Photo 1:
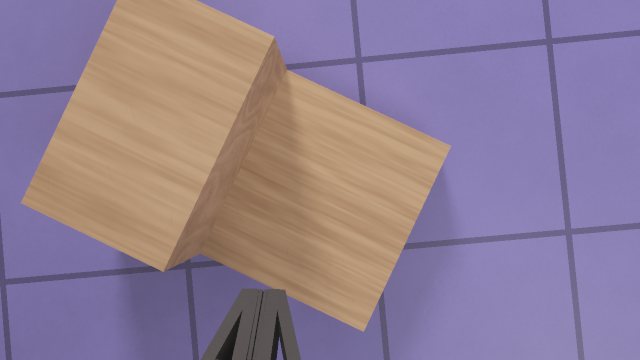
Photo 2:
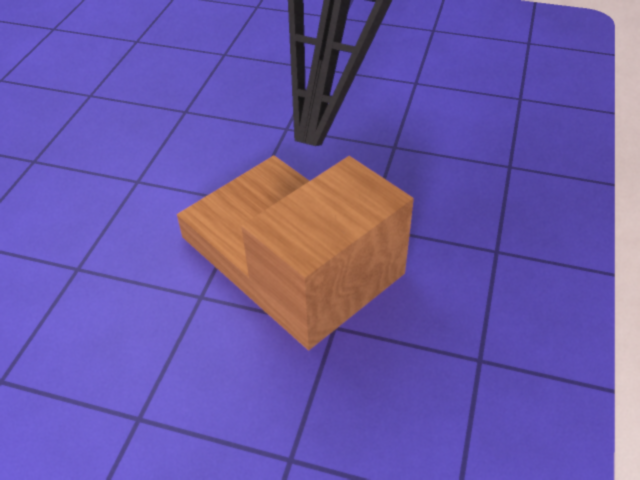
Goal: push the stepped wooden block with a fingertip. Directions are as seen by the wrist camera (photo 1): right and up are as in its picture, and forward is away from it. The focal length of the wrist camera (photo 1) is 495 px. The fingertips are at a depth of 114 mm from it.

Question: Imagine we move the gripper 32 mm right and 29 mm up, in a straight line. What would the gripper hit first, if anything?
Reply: Nothing

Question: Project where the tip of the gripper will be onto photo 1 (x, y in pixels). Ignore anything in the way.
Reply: (404, 175)

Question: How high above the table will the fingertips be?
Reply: 40 mm
